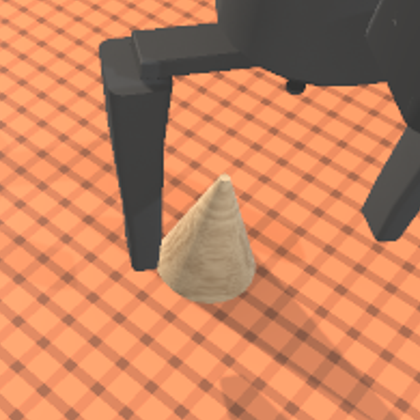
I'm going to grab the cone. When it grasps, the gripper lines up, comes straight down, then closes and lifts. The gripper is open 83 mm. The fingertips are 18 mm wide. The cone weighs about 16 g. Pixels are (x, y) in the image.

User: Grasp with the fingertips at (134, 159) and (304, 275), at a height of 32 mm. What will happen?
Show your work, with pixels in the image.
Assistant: Way in: clear.
The fingers overlap it by 21 mm from their tips.
Width at the pads: 18 mm
Once gripped, the pads press on it about 20° from head-on.
Weight: about 16 g
Center of mass: (210, 241), 0 mm horizontally from the middle of where it's gripped
The pads can hold that.
Answer: It's held firmly, and lifts cleanly.
